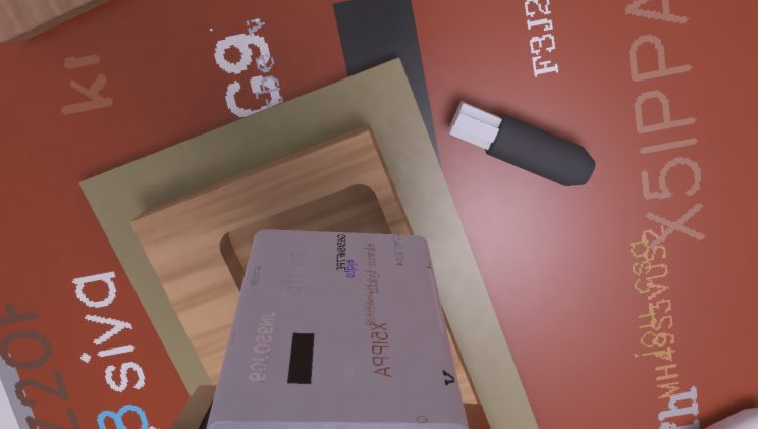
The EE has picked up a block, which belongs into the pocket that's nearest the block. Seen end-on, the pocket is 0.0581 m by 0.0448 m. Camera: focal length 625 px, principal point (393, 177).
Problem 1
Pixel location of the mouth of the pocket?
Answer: (316, 265)

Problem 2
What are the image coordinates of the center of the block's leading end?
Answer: (339, 286)

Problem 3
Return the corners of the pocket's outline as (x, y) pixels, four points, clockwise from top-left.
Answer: (213, 237), (369, 179), (416, 293), (265, 346)

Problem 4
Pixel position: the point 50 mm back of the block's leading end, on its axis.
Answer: (337, 406)

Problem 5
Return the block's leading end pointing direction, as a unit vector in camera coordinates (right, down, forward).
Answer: [-0.07, -0.44, 0.90]

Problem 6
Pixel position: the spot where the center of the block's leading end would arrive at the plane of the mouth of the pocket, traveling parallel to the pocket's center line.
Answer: (344, 261)

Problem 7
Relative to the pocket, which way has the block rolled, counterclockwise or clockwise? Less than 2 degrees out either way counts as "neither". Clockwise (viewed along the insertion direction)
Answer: clockwise

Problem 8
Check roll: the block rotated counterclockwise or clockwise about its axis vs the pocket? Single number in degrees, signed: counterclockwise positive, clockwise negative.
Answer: -26

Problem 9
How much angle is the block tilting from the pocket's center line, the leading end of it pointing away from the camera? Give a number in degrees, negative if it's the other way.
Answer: -11

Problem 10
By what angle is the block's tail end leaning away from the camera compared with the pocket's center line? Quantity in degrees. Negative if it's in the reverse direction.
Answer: 11

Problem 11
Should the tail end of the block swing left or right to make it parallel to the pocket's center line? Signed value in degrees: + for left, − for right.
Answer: 7

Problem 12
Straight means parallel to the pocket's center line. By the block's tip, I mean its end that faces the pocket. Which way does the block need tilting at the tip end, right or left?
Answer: Right

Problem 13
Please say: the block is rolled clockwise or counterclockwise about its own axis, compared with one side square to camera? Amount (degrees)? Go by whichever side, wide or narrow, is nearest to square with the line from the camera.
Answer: clockwise, 2 degrees

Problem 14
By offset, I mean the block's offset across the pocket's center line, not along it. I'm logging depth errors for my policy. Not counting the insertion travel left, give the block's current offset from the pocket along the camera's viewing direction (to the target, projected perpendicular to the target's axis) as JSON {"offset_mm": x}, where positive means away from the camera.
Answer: {"offset_mm": -4}

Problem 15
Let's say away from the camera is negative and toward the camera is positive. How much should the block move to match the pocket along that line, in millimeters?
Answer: -4 mm
